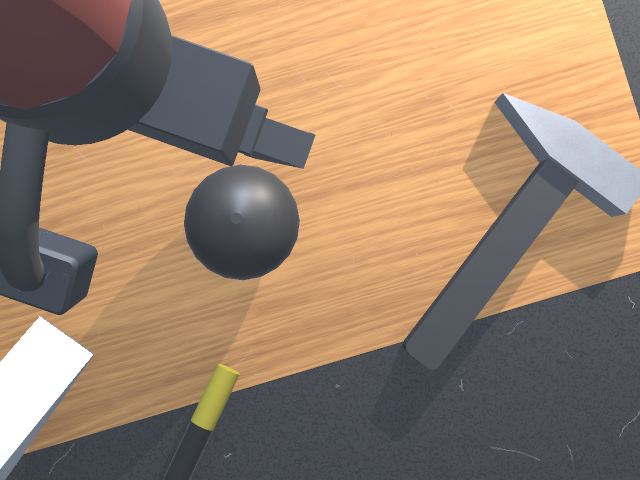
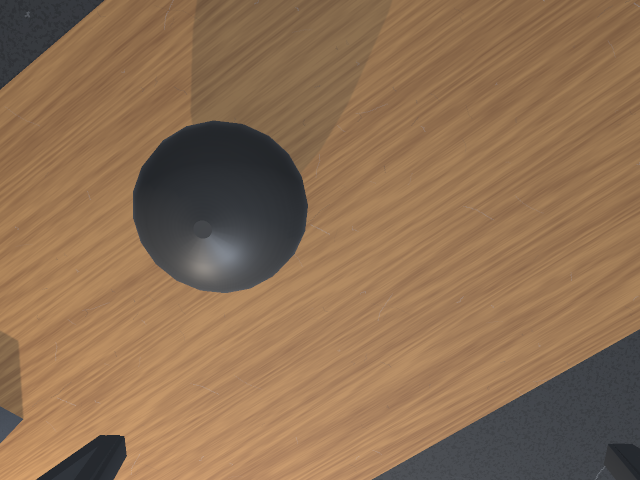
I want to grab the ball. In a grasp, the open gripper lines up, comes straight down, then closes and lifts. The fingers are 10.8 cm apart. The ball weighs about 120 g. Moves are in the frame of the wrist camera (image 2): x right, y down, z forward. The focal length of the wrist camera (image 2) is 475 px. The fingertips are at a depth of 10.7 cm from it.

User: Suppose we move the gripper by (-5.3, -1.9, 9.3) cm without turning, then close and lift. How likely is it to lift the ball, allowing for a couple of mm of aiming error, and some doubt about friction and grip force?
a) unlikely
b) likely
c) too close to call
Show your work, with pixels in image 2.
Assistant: Open fingertips: (90, 304) and (347, 308)
Their height above the table: 4.9 cm
Way in: clear.
Between the pads: nothing. They close 0.4 cm to the side of it.
Answer: a

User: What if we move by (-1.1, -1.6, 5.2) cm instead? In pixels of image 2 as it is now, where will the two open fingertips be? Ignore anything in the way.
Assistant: (158, 331) and (479, 337)

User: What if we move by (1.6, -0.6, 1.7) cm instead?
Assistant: (212, 395) and (626, 402)

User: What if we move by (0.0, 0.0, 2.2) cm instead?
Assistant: (158, 410) and (556, 417)

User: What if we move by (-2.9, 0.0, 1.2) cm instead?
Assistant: (30, 425) and (462, 432)
